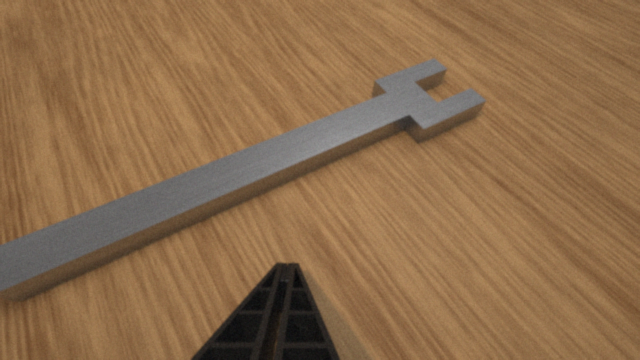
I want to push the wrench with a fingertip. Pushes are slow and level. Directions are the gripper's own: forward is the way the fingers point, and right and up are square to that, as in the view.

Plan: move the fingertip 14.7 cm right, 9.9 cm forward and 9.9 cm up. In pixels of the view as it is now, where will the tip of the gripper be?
(513, 77)

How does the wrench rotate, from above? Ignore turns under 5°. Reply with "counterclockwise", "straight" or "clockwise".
straight
